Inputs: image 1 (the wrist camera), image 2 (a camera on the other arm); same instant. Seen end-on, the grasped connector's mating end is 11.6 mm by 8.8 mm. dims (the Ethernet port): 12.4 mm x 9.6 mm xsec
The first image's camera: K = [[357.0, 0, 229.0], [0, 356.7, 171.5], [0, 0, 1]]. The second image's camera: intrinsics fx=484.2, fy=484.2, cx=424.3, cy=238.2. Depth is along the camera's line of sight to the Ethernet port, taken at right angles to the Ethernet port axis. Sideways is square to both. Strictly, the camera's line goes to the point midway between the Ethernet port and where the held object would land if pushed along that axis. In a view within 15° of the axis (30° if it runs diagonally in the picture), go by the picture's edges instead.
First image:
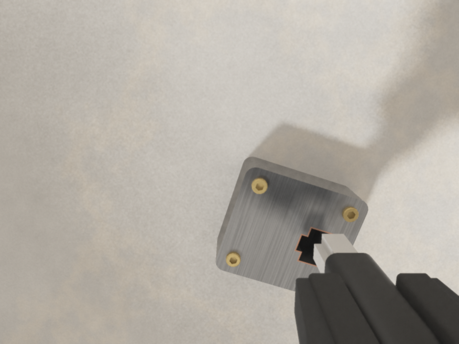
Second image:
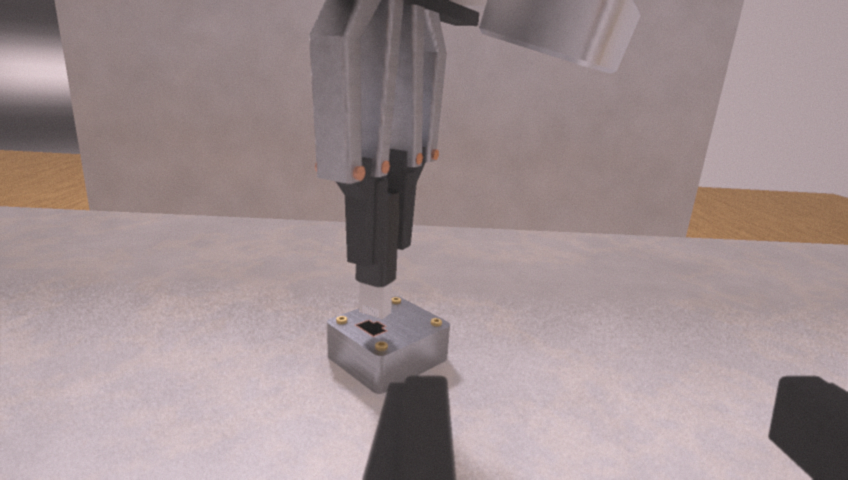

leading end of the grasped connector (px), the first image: [331, 250]
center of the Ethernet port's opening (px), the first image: [315, 247]
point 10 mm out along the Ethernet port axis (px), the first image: [322, 261]
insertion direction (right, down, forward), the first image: [0.00, -0.24, 0.97]
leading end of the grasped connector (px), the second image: [375, 312]
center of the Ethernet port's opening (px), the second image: [371, 328]
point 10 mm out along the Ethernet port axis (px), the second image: [371, 307]
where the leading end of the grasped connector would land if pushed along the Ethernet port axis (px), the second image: [374, 332]
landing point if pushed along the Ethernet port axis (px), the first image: [323, 238]
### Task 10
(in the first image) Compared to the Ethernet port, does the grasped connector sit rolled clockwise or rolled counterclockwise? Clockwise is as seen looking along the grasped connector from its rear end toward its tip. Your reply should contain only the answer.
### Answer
counterclockwise
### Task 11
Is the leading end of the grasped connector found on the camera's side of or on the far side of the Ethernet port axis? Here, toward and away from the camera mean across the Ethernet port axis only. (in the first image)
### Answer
camera's side
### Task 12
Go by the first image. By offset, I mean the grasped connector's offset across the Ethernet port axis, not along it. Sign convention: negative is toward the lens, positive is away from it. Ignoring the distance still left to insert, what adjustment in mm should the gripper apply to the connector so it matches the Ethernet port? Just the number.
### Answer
1.6
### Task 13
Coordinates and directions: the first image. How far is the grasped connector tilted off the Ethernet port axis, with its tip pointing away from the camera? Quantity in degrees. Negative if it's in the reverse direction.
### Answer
-0.2
